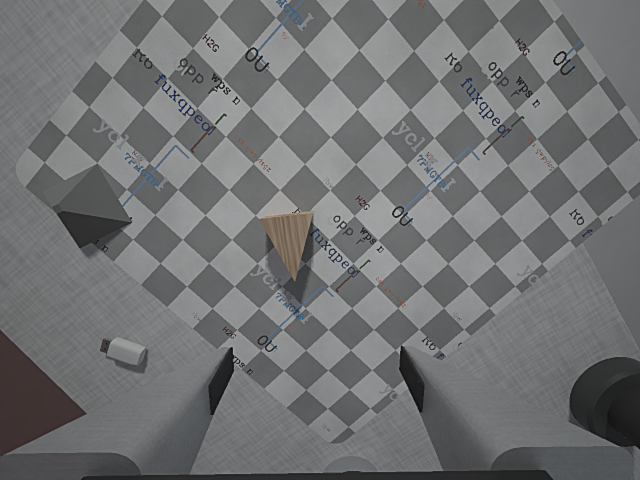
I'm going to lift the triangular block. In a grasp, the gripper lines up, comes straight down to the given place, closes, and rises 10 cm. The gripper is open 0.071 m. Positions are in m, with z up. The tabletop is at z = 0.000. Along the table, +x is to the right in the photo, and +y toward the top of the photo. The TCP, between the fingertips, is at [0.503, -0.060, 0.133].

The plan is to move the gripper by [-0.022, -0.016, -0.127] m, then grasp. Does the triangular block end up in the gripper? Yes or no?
No

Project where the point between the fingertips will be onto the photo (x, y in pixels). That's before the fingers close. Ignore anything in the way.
[293, 287]

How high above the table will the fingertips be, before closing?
0.006 m

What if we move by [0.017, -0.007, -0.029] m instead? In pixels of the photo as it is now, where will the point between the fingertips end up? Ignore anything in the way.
[348, 335]

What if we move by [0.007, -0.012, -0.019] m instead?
[330, 356]

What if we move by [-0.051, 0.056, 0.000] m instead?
[185, 228]

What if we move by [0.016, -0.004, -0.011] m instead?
[350, 351]
